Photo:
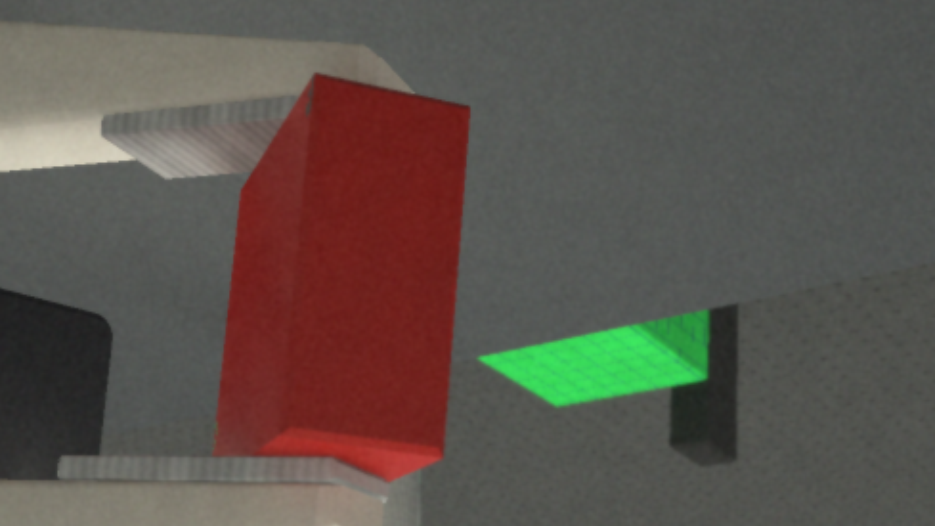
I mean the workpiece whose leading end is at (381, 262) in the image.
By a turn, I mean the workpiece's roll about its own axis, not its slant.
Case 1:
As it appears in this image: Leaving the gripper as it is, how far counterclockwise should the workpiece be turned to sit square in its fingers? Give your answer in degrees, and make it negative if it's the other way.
0.0
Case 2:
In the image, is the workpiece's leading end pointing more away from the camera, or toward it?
Toward
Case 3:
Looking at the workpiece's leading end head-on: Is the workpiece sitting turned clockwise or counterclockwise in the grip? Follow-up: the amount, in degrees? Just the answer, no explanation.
0.0°
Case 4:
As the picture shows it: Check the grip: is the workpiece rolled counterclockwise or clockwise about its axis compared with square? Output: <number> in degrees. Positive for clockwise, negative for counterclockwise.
0.0
